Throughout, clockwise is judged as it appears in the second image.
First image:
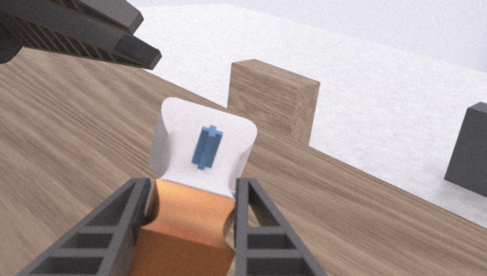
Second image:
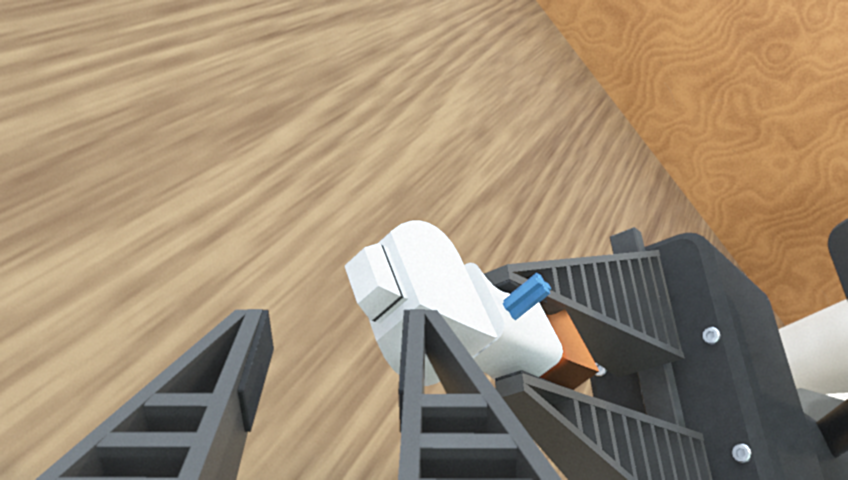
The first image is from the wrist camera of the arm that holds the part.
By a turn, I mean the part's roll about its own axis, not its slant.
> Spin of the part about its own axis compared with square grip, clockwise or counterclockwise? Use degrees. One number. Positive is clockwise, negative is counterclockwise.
-19

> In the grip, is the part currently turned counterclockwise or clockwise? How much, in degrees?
19° counterclockwise
